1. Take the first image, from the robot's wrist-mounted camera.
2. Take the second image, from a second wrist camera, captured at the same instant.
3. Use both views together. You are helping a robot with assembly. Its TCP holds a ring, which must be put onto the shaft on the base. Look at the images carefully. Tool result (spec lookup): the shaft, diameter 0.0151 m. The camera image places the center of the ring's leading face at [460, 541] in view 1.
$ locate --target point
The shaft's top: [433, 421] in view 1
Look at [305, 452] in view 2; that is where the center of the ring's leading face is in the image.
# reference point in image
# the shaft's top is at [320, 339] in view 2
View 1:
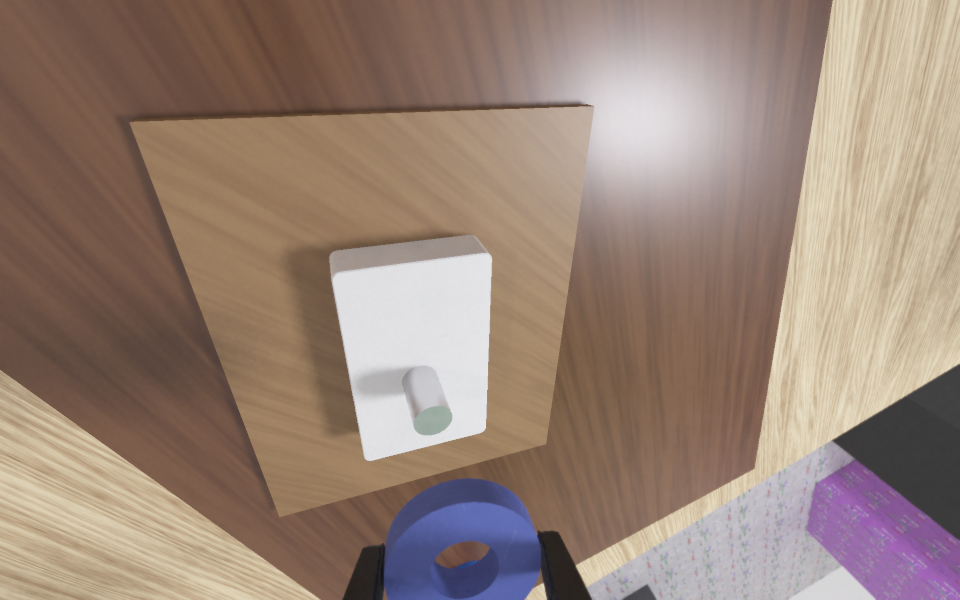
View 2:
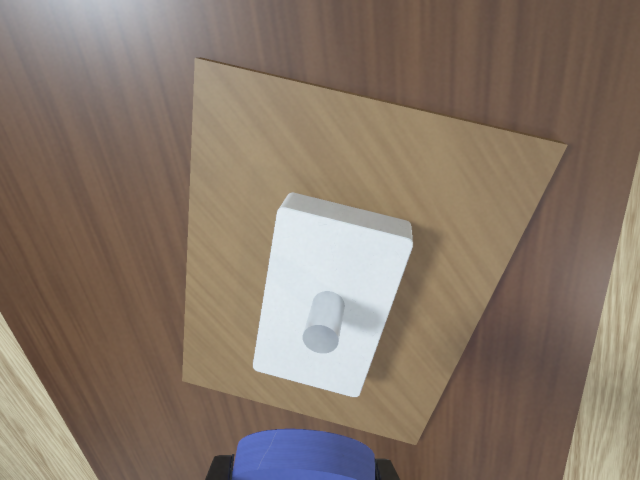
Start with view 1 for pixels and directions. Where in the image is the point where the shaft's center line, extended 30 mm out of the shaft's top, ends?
[455, 488]
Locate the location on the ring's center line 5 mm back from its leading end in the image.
[462, 555]
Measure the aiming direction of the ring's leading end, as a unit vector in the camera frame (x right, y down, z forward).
[-0.17, -0.25, 0.95]
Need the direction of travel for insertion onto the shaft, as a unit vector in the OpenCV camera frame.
[-0.32, -0.50, 0.80]
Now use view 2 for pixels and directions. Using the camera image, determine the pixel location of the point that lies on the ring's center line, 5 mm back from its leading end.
[304, 471]
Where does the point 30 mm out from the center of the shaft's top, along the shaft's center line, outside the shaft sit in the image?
[306, 398]
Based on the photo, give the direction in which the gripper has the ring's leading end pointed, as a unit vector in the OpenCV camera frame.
[0.06, -0.72, 0.69]
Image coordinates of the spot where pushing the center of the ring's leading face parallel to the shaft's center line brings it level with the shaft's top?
[327, 345]
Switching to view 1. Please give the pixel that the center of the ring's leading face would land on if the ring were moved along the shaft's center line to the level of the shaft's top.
[423, 419]
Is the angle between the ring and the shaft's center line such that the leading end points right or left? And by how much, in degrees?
6 degrees right
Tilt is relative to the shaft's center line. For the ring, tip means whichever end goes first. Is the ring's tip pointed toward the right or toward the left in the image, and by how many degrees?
Toward the right, 6°
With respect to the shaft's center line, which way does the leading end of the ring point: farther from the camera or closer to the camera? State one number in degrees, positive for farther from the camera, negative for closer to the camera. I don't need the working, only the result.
18
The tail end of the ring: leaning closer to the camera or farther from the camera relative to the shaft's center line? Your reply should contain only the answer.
closer
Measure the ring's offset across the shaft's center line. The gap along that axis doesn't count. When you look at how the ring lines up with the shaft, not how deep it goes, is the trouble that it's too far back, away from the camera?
No
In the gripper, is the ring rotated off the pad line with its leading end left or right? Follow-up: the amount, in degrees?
5 degrees left
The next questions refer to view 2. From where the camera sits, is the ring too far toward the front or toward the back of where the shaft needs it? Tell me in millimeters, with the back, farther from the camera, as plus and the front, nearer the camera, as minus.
+2.1 mm
